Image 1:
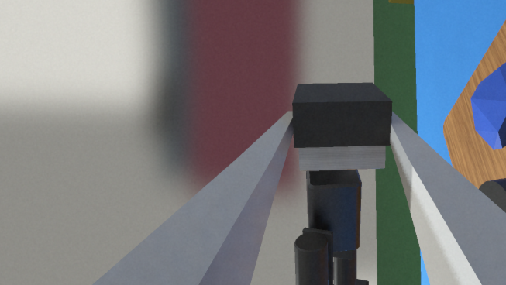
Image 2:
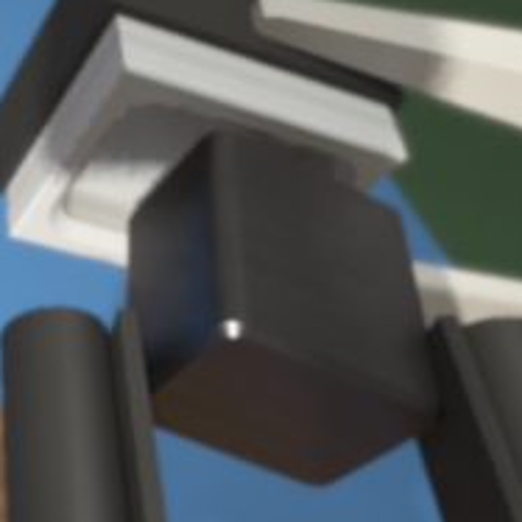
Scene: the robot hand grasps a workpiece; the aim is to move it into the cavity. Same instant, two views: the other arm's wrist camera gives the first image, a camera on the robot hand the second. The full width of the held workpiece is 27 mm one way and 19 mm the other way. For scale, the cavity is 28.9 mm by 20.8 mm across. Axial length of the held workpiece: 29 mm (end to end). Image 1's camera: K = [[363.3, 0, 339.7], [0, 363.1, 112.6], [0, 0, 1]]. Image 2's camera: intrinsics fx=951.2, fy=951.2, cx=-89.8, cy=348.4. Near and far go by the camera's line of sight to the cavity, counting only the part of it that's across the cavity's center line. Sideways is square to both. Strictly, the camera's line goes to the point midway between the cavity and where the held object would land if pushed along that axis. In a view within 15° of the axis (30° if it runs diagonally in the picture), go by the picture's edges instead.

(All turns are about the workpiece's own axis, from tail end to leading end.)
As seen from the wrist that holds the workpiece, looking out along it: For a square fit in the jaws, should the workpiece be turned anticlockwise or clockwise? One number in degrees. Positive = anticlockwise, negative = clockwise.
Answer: 22
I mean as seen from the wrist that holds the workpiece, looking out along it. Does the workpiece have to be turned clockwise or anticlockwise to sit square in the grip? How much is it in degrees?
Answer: 22 deg anticlockwise
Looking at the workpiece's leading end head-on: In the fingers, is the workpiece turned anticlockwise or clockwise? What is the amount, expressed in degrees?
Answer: 22 deg anticlockwise
